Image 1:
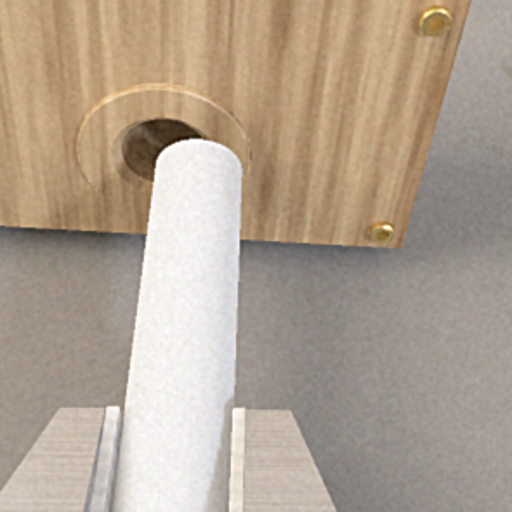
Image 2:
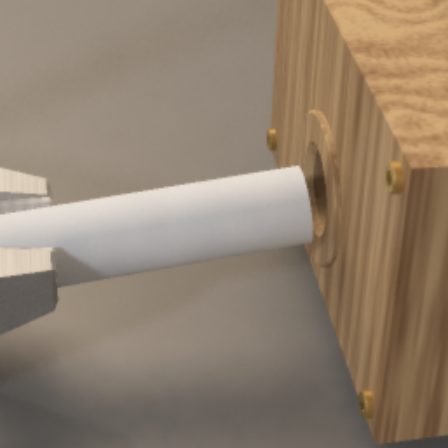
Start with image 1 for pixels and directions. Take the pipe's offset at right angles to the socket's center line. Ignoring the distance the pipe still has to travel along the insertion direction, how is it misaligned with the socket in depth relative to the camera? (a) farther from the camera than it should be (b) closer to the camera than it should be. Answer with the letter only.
b
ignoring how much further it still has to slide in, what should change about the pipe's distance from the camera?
make it farther
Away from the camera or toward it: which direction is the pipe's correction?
Away from the camera.
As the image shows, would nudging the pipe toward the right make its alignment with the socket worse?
Yes
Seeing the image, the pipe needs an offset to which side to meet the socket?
The left
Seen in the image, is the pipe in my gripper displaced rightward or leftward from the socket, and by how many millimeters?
Rightward, 7.0 mm
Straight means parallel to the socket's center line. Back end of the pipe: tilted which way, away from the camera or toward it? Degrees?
Away from the camera, 6°
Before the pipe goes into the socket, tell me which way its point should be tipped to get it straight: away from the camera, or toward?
Away
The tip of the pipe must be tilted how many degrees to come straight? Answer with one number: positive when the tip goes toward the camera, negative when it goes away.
-6°
